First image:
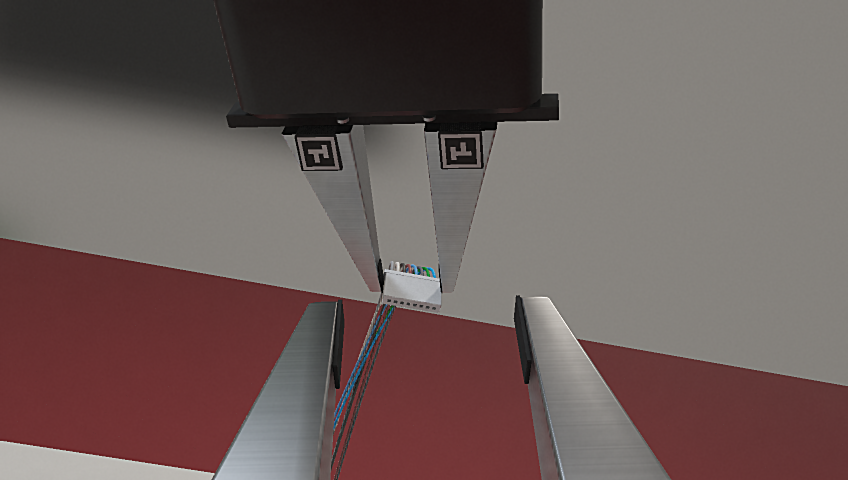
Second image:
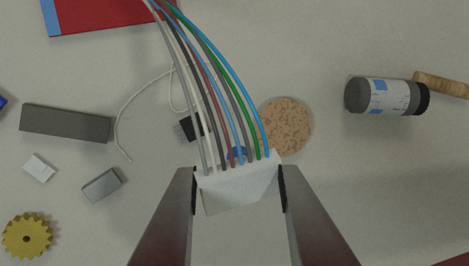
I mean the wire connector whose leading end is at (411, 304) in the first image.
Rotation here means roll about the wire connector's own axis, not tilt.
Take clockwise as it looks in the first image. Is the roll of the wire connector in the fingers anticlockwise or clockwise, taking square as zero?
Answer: clockwise
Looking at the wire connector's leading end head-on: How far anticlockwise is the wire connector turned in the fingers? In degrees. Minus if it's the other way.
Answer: -17
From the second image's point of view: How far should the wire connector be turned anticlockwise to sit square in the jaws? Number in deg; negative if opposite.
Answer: -17
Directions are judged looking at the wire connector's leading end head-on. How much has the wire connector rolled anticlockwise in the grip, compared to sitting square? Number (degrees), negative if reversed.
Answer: -17
